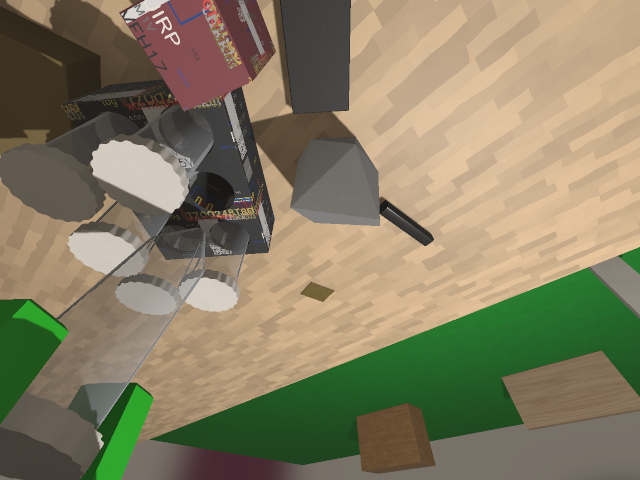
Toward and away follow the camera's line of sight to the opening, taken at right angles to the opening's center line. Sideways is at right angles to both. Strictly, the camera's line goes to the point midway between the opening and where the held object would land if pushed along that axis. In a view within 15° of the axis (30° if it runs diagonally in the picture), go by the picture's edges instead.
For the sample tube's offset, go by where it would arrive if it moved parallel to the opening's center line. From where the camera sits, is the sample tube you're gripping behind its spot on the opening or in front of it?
In front
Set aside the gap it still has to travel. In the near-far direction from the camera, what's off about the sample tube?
It's too near the camera.
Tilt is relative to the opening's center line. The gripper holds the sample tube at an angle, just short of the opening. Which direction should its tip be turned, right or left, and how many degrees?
Left, 9 degrees
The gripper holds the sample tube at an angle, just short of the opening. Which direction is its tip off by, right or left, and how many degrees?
Right, 9 degrees
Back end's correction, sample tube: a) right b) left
a
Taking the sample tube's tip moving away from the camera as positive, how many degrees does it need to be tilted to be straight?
-6°
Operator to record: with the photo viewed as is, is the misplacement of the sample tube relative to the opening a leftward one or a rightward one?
Rightward
